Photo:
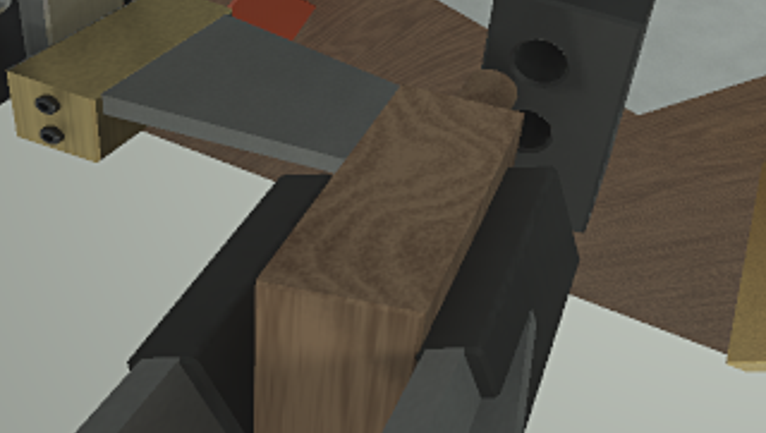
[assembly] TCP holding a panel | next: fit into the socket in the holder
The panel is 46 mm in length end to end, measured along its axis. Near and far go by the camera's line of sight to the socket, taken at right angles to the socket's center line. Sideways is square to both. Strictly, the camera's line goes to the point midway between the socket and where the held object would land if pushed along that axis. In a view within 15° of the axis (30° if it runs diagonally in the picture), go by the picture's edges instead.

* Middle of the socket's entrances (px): (531, 98)
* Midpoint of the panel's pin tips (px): (486, 122)
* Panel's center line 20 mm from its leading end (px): (433, 218)
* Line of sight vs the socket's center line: 45°
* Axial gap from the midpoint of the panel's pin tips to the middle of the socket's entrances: 5.6 mm
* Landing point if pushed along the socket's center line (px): (498, 101)
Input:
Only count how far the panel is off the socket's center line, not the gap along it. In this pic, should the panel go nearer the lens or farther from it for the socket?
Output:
Nearer
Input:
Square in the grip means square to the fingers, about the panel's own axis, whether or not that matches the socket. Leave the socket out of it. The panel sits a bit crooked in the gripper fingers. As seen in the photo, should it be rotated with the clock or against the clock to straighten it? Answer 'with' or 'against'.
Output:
against
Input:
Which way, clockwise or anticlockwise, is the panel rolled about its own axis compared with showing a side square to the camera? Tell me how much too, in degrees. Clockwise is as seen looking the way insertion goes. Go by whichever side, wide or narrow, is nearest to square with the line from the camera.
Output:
13° anticlockwise
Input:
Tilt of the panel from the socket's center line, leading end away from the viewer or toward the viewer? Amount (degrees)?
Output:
0°
